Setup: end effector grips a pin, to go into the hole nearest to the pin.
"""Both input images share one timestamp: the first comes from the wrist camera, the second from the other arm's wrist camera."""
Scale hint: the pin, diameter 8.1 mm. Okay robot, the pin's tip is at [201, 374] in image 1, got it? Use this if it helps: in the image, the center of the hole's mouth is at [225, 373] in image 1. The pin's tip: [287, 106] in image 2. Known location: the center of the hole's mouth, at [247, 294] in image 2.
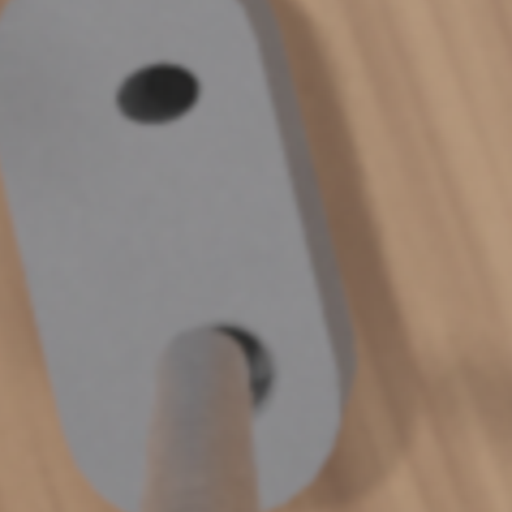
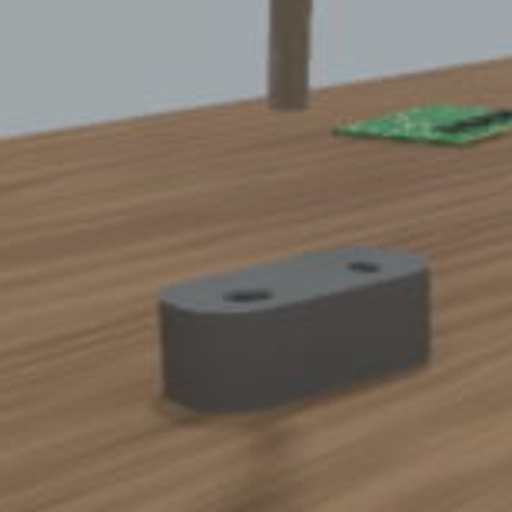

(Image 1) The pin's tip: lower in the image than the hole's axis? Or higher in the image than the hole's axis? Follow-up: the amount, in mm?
higher, 8.6 mm

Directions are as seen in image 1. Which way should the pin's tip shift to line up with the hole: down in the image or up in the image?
down

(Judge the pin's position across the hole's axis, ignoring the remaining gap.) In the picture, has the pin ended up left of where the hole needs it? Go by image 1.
No

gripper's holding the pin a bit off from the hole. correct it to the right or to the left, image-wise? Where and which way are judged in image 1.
to the left

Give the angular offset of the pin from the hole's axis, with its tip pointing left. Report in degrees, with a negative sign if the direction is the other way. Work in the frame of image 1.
+9

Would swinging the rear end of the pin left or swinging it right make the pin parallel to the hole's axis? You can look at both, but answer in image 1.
left

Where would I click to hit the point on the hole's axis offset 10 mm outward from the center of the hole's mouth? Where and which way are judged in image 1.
[211, 396]

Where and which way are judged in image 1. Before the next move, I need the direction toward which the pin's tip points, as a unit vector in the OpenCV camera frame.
[0.01, 0.02, 1.00]

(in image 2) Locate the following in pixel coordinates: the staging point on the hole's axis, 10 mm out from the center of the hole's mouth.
[245, 245]

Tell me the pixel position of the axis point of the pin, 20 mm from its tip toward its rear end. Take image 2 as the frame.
[290, 5]

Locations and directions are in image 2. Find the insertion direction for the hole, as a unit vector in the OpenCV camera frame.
[0.00, 0.97, 0.22]

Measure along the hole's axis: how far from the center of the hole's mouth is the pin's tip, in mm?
37.6 mm

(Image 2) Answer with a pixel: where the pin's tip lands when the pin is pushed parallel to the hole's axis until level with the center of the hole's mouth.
[294, 292]

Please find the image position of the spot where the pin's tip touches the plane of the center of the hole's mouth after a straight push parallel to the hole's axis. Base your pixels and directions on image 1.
[258, 290]
